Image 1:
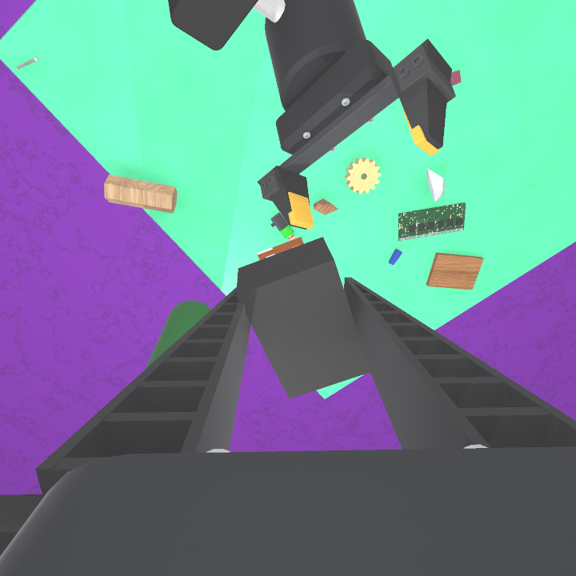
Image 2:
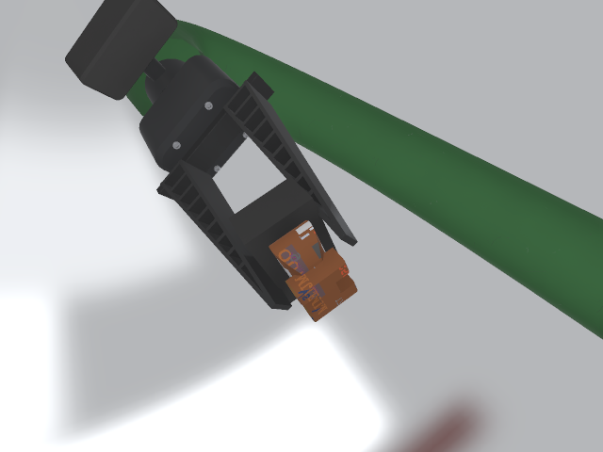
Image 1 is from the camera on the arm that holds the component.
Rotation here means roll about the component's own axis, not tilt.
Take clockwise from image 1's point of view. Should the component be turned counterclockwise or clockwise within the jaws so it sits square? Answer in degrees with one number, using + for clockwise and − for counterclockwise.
20.0

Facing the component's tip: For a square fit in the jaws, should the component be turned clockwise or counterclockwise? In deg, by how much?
Counterclockwise, 20.0 degrees
